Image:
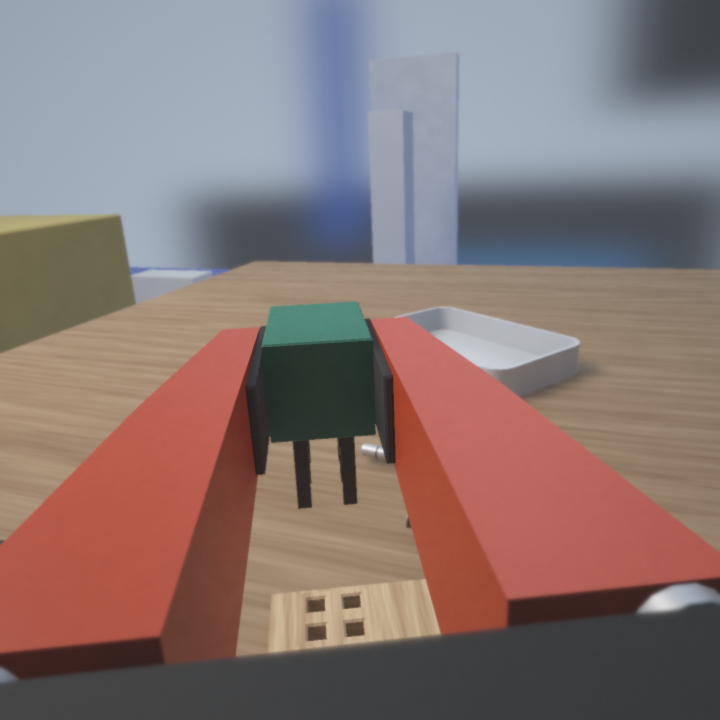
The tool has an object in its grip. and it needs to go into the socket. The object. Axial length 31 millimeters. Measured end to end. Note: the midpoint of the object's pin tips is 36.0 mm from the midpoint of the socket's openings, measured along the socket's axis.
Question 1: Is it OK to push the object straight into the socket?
Yes. It's lined up and straight, so slide it straight in.
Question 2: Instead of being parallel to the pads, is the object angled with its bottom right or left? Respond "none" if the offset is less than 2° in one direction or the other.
none
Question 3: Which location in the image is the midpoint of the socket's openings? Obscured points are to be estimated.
(336, 629)
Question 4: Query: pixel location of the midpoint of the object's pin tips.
(326, 479)
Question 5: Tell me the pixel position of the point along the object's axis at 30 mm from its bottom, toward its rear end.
(316, 327)
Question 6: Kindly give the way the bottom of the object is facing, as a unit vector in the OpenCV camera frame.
[0.04, 0.94, 0.33]
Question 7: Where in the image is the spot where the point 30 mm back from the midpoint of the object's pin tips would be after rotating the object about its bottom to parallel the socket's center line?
(315, 327)
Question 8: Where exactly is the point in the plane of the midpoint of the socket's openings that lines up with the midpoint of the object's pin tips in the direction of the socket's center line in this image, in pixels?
(336, 629)
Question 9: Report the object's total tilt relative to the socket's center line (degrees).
0°
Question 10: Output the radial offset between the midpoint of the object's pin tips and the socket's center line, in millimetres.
0 mm
